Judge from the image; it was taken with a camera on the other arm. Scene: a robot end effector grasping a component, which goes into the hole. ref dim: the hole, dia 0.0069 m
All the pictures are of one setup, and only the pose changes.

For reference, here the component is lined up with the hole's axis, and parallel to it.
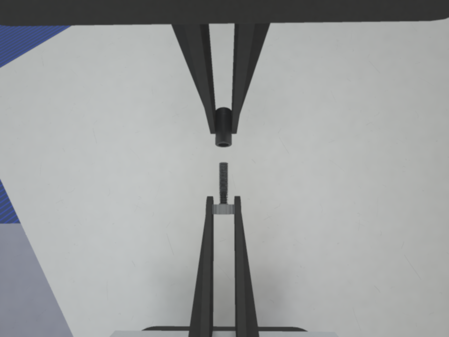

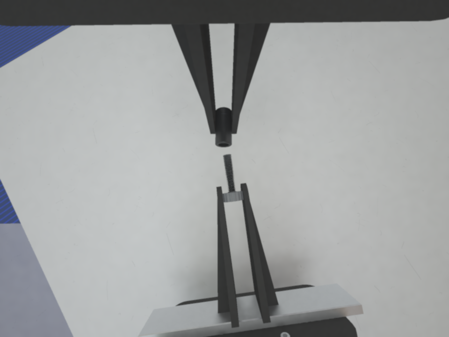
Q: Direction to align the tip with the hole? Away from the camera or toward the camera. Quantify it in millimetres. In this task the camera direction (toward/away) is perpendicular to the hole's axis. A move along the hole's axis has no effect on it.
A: Toward, 8 mm
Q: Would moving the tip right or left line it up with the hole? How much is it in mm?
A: Left, 2 mm
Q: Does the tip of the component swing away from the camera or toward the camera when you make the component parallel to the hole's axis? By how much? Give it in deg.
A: Away, 6°
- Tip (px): (227, 154)
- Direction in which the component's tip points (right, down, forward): [-0.13, -0.99, 0.10]

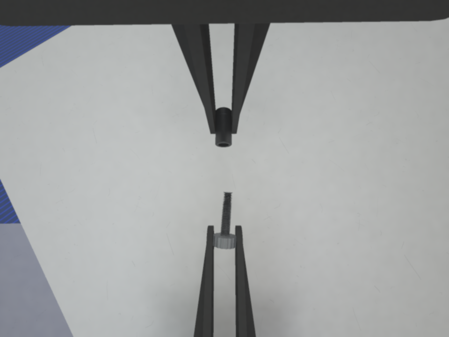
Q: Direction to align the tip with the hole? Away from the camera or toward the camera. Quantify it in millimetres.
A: 0 mm
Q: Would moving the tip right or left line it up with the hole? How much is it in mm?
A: Left, 3 mm
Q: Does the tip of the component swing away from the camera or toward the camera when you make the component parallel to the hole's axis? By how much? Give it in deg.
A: Away, 5°
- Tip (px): (228, 192)
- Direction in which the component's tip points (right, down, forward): [0.07, -0.99, 0.12]

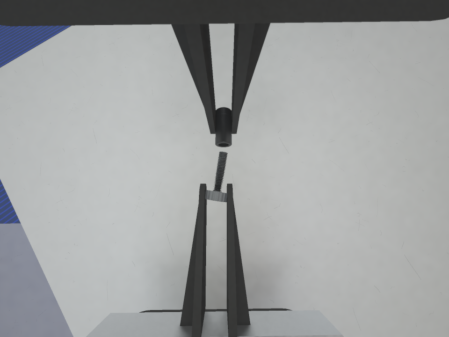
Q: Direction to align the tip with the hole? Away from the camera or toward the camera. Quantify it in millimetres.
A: Toward, 2 mm
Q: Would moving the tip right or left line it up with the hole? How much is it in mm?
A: 0 mm
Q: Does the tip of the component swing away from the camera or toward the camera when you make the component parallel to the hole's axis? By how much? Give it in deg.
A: Away, 4°
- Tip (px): (223, 152)
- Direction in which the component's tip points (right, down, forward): [0.16, -0.98, 0.13]

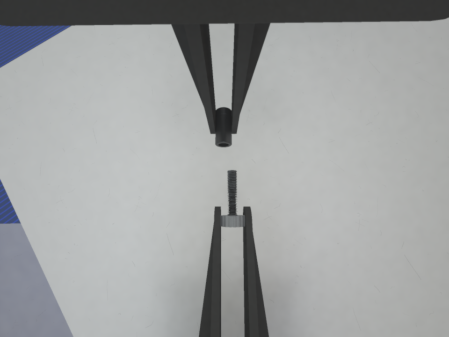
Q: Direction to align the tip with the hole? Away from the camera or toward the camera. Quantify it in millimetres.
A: Away, 6 mm
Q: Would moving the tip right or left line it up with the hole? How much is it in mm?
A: Left, 5 mm
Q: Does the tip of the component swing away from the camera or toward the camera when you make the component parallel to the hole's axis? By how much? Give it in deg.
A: 0°
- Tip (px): (232, 170)
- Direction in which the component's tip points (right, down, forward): [0.00, -0.98, 0.21]

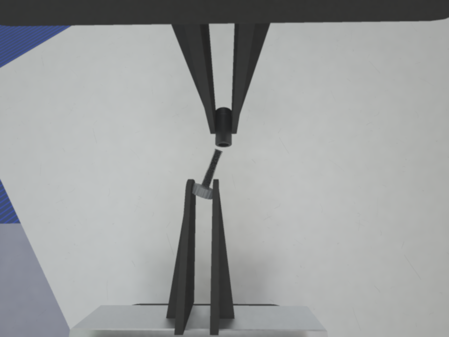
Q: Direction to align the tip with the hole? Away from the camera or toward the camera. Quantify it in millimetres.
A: Toward, 1 mm
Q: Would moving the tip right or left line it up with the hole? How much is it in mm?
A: Right, 3 mm
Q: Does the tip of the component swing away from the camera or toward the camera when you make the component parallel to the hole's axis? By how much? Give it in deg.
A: Away, 13°
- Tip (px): (218, 150)
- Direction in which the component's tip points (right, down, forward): [0.36, -0.93, -0.02]

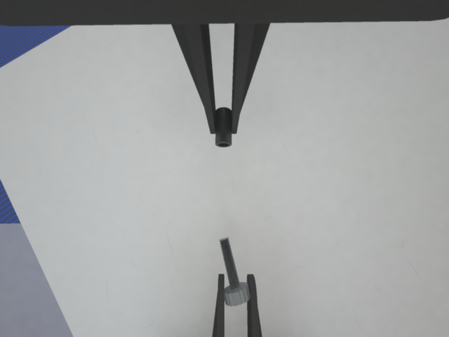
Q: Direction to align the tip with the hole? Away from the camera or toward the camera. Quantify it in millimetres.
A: 0 mm
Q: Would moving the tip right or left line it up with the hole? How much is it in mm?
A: 0 mm
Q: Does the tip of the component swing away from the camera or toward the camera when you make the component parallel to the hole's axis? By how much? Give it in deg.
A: Toward, 5°
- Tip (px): (223, 238)
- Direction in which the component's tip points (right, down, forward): [-0.25, -0.93, 0.27]

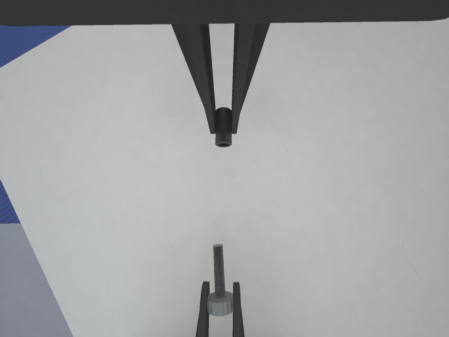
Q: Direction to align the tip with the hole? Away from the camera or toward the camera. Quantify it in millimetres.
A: Away, 3 mm
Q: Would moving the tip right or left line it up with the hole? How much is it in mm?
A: Right, 3 mm
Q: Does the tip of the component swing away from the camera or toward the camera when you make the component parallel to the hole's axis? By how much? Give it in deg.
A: Toward, 2°
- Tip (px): (217, 244)
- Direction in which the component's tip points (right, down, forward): [-0.06, -0.97, 0.23]
